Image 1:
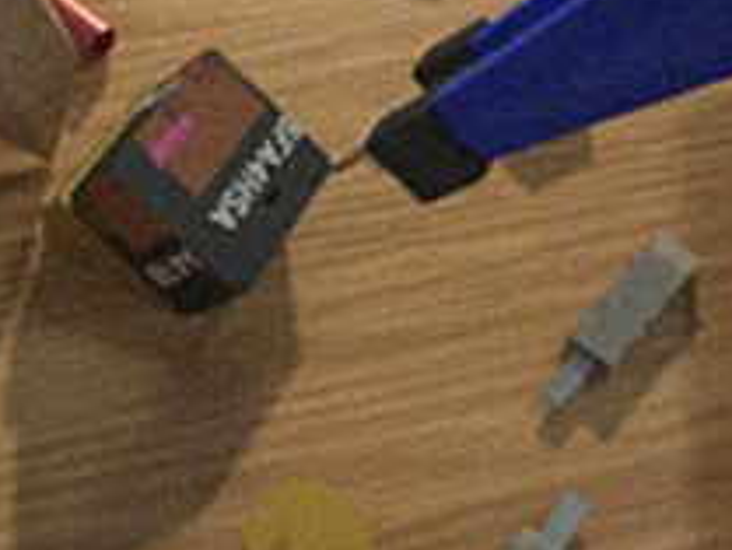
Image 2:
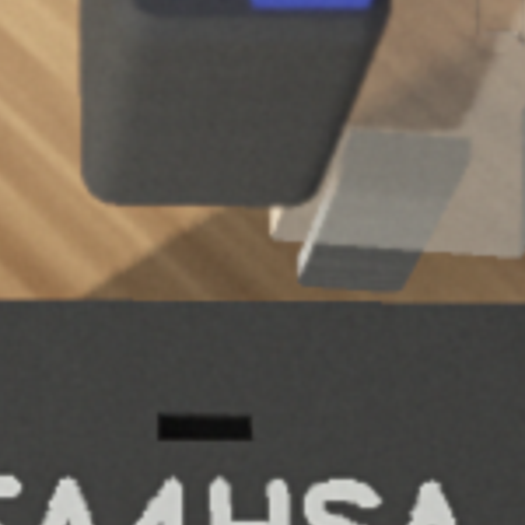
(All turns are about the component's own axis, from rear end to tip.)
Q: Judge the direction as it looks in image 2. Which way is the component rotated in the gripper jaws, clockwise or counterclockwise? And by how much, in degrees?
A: Clockwise, 4°
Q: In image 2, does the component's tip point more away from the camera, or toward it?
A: Away
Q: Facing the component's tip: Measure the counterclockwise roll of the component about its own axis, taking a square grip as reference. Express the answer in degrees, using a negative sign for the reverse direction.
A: 4
